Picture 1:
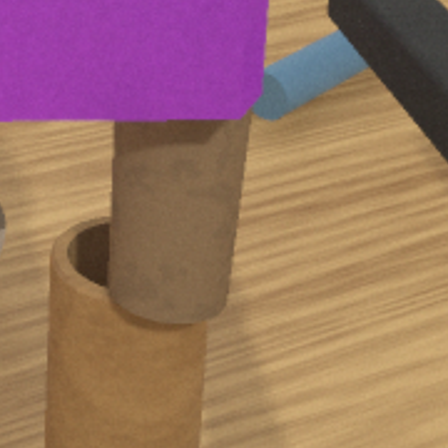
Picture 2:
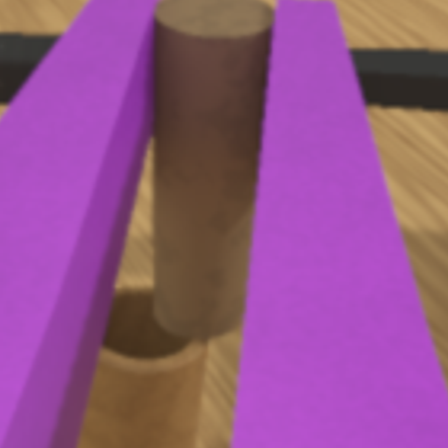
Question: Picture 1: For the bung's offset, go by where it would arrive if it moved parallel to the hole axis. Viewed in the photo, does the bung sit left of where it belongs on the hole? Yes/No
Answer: No
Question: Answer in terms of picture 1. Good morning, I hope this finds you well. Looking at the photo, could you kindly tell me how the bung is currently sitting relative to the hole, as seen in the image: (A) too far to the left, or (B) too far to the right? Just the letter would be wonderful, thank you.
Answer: B
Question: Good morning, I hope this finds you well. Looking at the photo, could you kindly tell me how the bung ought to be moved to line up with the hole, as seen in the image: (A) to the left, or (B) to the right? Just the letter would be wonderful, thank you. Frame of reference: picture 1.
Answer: A
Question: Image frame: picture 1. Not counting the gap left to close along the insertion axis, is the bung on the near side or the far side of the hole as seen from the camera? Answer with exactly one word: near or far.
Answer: near
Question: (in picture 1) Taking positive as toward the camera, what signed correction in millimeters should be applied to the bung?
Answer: -6.0 mm
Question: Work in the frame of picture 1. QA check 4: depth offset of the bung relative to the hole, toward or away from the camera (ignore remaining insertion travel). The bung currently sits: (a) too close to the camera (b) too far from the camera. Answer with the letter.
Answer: a
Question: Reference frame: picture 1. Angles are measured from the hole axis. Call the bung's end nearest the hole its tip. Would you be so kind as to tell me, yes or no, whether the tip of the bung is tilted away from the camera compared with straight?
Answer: No
